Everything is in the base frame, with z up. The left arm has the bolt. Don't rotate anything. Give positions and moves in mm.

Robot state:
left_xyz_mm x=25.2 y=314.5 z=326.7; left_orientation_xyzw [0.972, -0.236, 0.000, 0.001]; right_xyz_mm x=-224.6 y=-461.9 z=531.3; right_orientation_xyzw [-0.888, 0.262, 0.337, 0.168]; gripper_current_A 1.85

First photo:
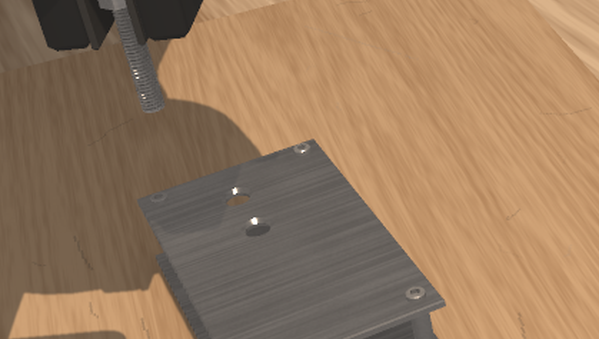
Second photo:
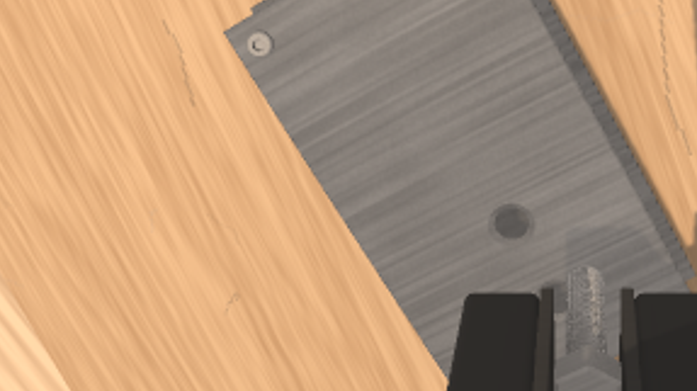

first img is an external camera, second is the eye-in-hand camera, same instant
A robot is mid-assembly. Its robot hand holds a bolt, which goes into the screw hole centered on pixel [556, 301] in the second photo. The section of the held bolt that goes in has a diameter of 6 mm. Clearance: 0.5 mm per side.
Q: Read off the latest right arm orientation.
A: [-0.888, 0.262, 0.337, 0.168]
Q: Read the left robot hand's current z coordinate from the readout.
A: 326.7
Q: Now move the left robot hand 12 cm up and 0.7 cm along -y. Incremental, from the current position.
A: x=0.0 y=-7.0 z=120.0
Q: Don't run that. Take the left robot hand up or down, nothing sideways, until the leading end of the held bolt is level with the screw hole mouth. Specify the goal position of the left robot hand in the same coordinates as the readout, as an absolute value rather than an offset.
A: x=25.2 y=314.5 z=282.2
